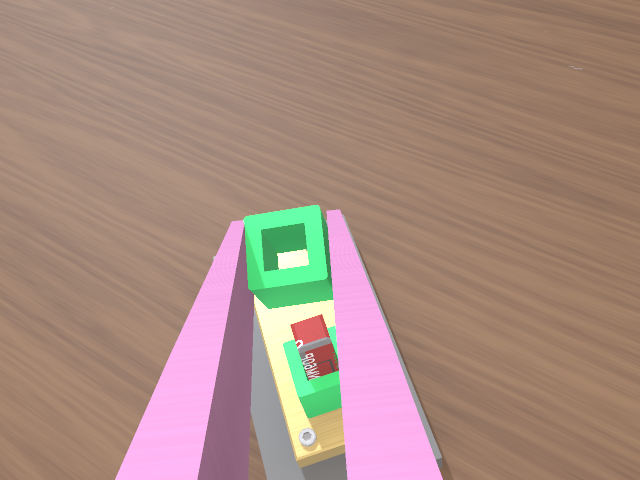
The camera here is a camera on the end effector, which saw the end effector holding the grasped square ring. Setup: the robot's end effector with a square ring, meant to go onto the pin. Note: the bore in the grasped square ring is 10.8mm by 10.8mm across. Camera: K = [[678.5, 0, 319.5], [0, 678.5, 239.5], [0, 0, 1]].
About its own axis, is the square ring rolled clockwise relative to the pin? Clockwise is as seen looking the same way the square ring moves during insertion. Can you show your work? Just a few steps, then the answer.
Across its leading end, its midline runs from [264, 275] to [334, 264]
Matched to the pin, that would run from [265, 282] to [332, 257]
So it's rolled about 13° clockwise
=> yes
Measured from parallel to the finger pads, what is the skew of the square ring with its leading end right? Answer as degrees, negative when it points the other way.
6
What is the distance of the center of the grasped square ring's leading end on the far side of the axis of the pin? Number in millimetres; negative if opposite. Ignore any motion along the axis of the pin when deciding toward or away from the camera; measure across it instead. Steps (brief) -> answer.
Leading end at [299, 269], pin at [310, 331]
Gap along the axis ≈ 21.6 mm
Pushed straight on, it lands at [311, 309]
Its miss has a component of 21.1 px to the far side
Scale that way ≈ 3.05 px/mm
Offset = 21.1 / 3.05 = 6.9 mm
=> 6.9
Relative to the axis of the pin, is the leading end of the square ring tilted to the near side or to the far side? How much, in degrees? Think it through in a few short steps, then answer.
If it were straight, the square ring would be seen about 34° from end-on
It's seen about 21° from end-on
Its upper end leans 34 - 21 = 13° to the near side, so its leading end points to the far side
=> far side, 13 degrees
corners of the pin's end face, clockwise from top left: [293, 324], [319, 316], [327, 339], [300, 347]
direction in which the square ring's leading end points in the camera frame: [0.16, 0.34, 0.93]
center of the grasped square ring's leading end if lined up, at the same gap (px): [297, 293]
